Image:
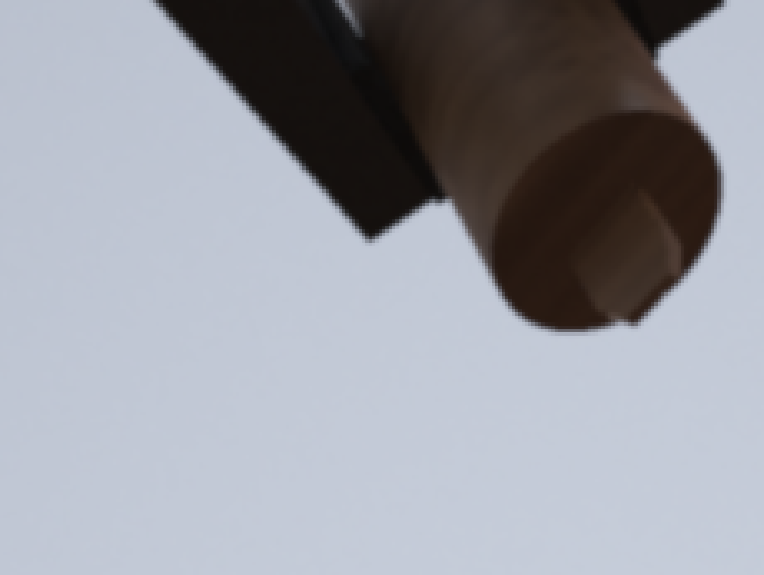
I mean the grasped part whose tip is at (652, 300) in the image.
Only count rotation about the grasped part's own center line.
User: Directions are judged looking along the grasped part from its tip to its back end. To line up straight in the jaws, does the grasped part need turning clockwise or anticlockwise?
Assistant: Clockwise
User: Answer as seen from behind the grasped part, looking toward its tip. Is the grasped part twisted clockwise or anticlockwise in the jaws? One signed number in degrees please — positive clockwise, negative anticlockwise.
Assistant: 19.5
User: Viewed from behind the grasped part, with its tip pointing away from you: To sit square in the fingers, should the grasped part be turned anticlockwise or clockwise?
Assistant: Anticlockwise
